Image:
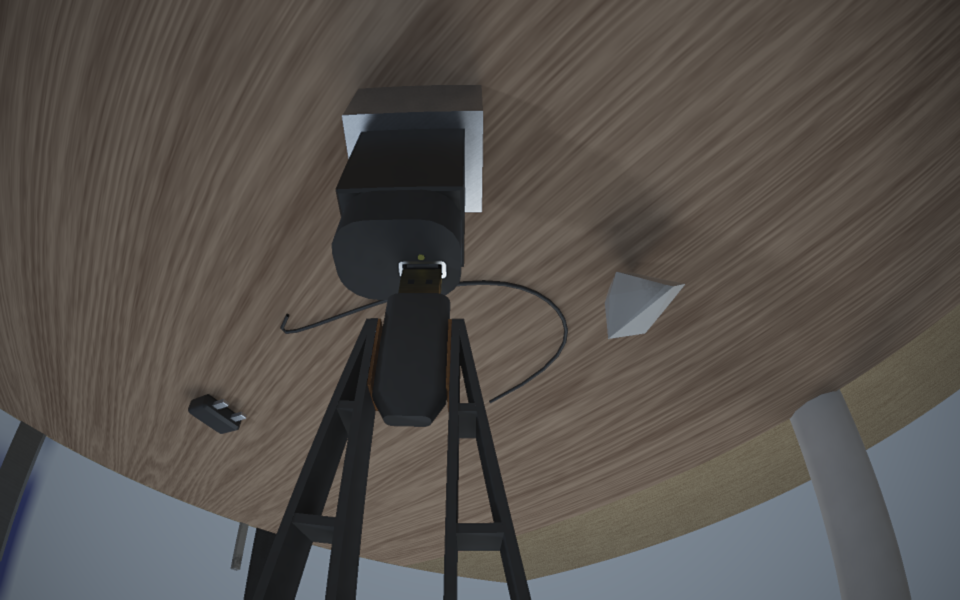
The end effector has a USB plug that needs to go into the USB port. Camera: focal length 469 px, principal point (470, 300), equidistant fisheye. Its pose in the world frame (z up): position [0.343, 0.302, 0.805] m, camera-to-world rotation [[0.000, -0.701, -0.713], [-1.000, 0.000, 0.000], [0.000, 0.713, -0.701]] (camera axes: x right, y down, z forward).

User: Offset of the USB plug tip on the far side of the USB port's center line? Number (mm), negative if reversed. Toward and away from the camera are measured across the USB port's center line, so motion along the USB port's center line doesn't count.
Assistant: 0.1

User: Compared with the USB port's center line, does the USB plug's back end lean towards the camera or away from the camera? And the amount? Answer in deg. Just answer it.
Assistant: 0°

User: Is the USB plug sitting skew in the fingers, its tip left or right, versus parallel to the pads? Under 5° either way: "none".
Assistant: none

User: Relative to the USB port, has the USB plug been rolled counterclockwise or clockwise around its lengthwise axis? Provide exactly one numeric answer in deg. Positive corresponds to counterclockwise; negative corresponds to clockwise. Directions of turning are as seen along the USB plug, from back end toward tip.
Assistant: 0

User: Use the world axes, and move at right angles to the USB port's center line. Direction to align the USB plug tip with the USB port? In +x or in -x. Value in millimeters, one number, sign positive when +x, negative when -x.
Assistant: 0.1

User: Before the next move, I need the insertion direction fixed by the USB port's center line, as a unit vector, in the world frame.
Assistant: [0.00, 0.00, -1.00]

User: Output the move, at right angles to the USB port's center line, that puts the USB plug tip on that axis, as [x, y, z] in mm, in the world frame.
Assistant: [0.1, 0.0, 0.0]

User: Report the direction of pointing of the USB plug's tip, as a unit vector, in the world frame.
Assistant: [0.00, 0.00, -1.00]

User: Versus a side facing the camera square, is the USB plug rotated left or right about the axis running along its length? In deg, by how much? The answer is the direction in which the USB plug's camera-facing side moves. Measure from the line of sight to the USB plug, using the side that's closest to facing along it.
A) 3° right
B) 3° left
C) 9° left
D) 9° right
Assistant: C

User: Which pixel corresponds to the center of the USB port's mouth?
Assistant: (422, 269)

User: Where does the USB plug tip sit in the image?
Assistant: (422, 274)

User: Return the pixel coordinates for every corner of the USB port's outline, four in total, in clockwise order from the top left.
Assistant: (401, 263), (442, 263), (442, 275), (403, 275)

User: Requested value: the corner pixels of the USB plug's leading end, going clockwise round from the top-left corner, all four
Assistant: (401, 268), (441, 268), (442, 279), (403, 279)

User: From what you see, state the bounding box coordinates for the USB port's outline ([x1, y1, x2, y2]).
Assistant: [401, 263, 442, 275]

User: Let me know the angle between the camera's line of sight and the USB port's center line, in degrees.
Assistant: 42

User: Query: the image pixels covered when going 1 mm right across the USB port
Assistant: 3.3

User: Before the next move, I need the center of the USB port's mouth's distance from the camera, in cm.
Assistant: 14.4 cm

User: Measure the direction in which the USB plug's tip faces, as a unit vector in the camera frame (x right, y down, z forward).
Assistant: [0.00, -0.71, 0.70]

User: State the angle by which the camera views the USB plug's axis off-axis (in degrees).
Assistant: 43

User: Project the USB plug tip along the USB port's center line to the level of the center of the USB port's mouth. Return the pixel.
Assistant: (422, 270)

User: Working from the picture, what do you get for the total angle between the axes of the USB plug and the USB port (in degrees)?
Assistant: 0
